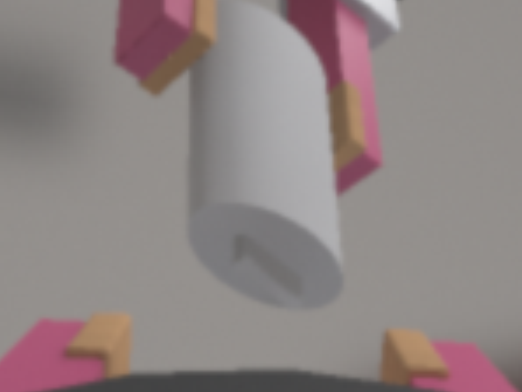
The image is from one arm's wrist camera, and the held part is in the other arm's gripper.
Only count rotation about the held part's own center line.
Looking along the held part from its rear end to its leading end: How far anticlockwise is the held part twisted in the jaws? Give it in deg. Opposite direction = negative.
10
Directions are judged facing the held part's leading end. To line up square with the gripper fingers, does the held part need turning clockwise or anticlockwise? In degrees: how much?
10° anticlockwise
